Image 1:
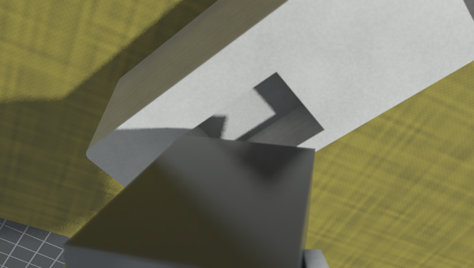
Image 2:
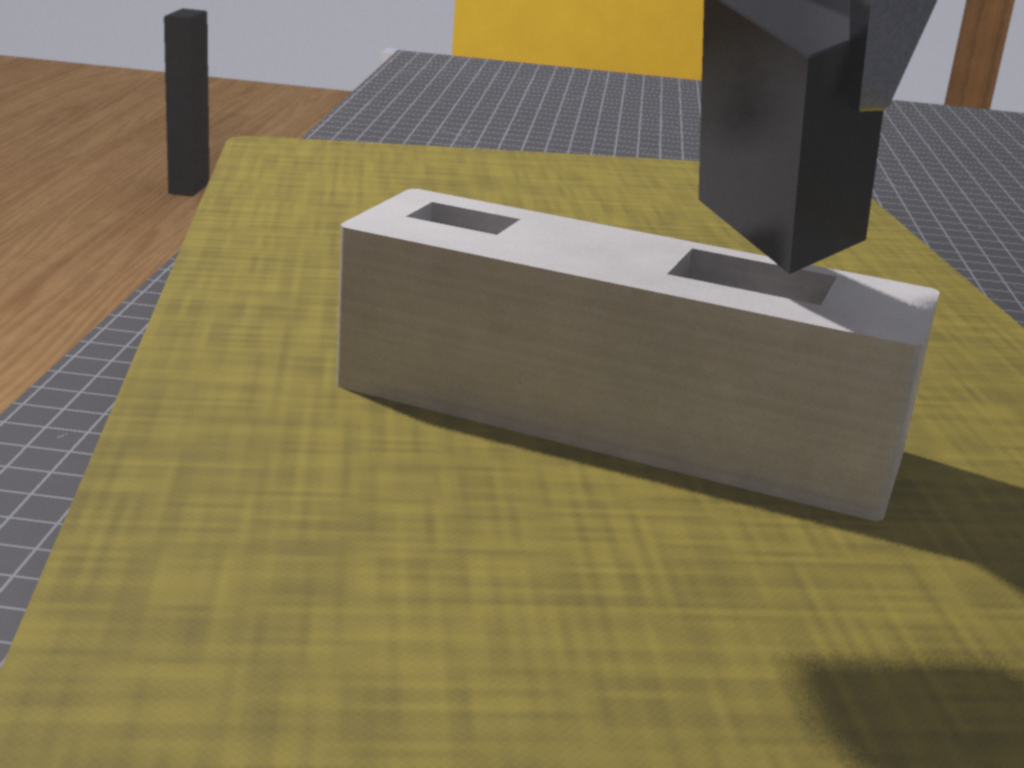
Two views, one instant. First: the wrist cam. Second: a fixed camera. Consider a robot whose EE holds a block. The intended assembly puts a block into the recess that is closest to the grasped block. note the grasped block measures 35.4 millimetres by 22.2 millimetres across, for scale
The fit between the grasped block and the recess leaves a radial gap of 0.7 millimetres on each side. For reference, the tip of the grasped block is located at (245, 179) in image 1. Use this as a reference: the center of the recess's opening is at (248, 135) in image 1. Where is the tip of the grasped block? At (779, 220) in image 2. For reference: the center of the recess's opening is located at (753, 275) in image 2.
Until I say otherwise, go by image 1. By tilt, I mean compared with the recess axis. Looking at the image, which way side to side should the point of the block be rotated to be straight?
Left
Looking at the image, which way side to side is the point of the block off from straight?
Right
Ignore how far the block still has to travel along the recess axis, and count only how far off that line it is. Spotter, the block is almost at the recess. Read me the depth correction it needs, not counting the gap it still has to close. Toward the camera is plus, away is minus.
+4.7 mm
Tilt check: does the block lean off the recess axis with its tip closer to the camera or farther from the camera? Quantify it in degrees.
Farther, 18°
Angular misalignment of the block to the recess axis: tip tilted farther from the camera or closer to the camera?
Farther
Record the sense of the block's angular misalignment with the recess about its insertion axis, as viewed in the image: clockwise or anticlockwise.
clockwise
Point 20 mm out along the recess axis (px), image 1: (249, 182)
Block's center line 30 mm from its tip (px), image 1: (216, 238)
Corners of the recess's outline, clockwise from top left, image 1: (173, 142), (276, 71), (324, 129), (224, 189)
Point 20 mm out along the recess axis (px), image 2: (766, 195)
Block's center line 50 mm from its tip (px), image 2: (795, 30)
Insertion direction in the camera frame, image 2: [-0.08, 0.91, 0.41]
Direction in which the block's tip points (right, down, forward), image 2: [0.08, 0.72, 0.69]
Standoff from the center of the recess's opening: 13.6 mm
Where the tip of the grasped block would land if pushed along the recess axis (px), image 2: (770, 274)
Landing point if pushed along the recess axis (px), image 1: (244, 149)
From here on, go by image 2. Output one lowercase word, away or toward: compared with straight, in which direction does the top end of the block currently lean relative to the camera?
toward
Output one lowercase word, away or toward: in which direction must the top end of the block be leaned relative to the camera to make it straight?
away
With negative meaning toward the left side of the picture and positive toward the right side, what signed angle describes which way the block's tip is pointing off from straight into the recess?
+4°
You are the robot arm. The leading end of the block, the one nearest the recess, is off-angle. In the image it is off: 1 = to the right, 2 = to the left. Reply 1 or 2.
1
